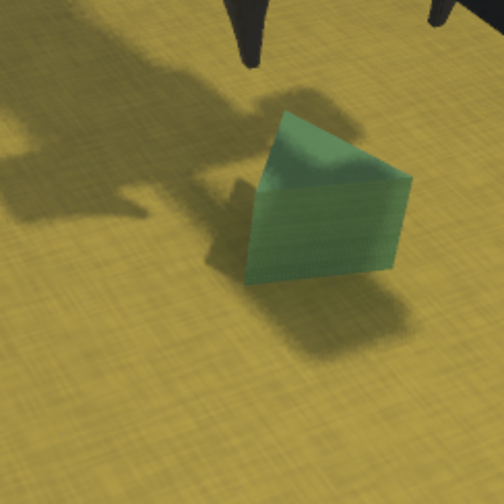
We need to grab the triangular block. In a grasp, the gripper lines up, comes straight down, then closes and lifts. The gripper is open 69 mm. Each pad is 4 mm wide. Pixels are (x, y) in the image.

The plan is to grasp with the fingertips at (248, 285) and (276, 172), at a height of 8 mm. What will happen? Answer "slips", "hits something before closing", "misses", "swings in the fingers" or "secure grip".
secure grip
